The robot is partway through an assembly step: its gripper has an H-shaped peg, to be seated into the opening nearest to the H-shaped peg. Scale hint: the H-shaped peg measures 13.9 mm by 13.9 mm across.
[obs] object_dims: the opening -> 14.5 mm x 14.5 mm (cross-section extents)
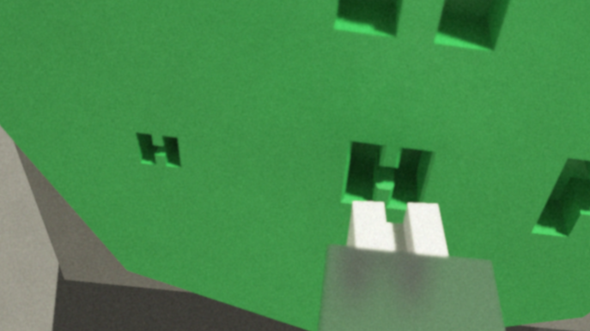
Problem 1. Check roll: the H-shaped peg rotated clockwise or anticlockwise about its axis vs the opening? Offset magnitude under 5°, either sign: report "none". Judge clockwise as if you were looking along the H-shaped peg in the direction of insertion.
none

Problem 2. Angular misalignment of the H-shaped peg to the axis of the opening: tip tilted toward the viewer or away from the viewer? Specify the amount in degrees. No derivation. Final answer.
toward, 1.1°

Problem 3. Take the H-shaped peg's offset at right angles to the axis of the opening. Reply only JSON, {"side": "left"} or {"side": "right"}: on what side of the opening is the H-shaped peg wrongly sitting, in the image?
{"side": "right"}

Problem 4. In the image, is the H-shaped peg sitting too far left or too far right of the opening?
Right
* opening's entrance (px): (386, 178)
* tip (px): (389, 231)
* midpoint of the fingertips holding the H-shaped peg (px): (392, 321)
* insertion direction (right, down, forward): [0.02, -0.70, 0.71]
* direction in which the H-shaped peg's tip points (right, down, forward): [-0.09, -0.71, 0.69]
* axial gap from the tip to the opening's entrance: 13.1 mm
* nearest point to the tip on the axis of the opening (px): (385, 230)
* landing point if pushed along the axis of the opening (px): (390, 178)
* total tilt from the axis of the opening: 6.1°
